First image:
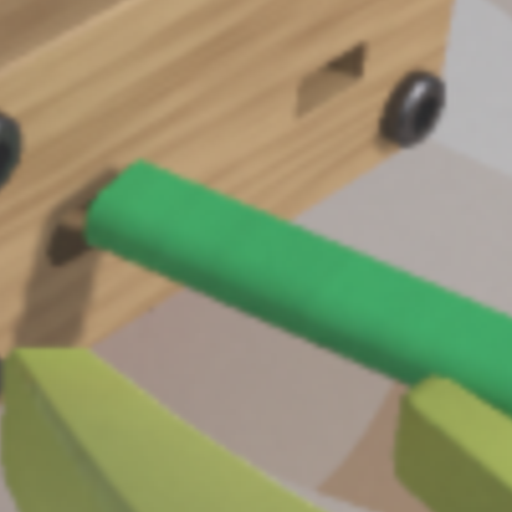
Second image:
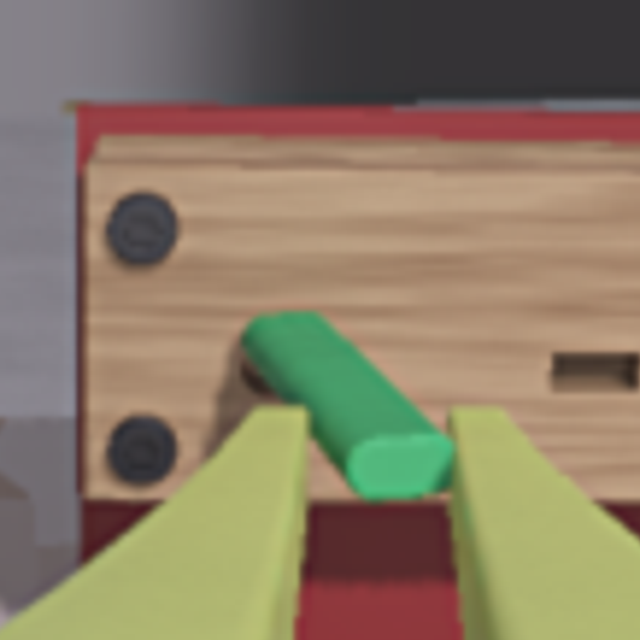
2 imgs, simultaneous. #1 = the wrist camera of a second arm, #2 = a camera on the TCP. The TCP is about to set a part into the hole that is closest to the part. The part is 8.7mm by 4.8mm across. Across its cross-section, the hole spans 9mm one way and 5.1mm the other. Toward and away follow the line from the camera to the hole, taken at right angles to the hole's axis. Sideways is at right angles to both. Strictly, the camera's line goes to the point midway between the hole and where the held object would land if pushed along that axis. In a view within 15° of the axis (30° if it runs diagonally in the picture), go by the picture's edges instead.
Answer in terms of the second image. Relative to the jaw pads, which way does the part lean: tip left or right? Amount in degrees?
left, 14 degrees

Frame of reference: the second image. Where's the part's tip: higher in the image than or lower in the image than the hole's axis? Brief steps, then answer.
Tip at (286, 336), hole at (288, 371)
Gap along the axis ≈ 2.2 mm
Pushed straight in, it lands at (285, 330)
Its miss has a component of 40.3 px up in the image
Scale that way ≈ 10.33 px/mm
Offset = 40.3 / 10.33 = 3.9 mm
Final answer: higher

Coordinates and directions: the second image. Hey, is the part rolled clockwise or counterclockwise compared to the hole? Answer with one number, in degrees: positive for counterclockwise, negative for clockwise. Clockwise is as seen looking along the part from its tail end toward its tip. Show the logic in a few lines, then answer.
Across its tip, its midline runs from (245, 338) to (327, 333)
Matched to the hole, that would run from (245, 337) to (327, 335)
So it's rolled about 1° counterclockwise
Final answer: 1

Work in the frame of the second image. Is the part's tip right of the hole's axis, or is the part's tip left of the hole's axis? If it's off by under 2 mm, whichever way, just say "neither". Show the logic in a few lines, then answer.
Tip at (286, 336), hole at (288, 371)
Gap along the axis ≈ 2.2 mm
Pushed straight in, it lands at (285, 330)
Its miss has a component of 2.0 px left
Scale that way ≈ 10.64 px/mm
Offset = 2.0 / 10.64 = 0.2 mm
Final answer: neither
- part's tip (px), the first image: (111, 199)
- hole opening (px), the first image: (87, 226)
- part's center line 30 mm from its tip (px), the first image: (490, 364)
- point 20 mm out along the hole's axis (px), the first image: (301, 354)
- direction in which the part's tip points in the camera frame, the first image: [-0.77, -0.34, 0.55]
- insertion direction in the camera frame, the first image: [-0.65, -0.40, 0.65]
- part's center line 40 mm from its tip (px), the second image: (398, 461)
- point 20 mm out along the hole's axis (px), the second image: (296, 428)
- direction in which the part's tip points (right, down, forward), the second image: [-0.25, -0.14, 0.96]
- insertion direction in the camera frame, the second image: [-0.08, -0.14, 0.99]
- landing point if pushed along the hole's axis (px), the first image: (88, 186)

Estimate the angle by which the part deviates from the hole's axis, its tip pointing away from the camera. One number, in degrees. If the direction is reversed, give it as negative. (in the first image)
-7

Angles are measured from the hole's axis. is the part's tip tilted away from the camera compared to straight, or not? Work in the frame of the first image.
no
